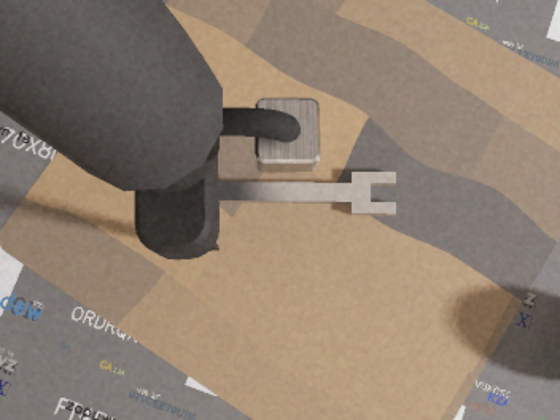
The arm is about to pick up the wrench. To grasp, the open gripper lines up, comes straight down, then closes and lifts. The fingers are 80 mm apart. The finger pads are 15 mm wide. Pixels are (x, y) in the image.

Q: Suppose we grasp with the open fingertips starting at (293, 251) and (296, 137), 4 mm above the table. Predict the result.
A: It's held firmly, and lifts cleanly.
